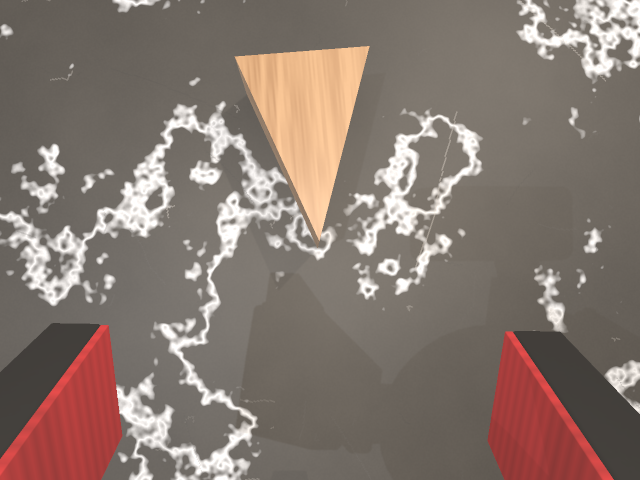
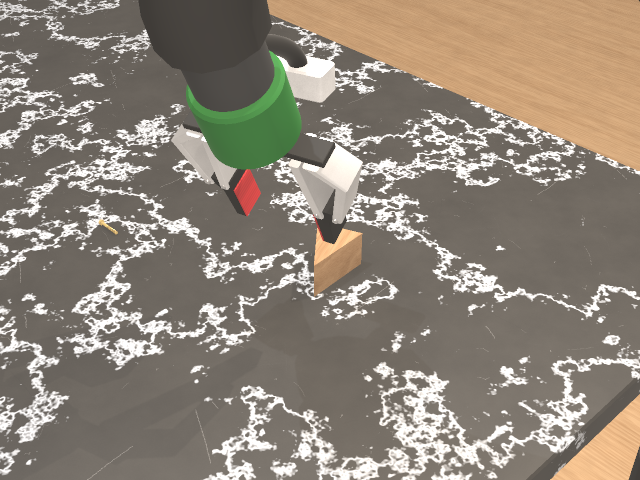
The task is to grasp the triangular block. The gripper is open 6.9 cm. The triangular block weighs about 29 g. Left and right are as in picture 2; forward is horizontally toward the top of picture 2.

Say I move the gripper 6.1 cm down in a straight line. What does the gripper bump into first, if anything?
Nothing
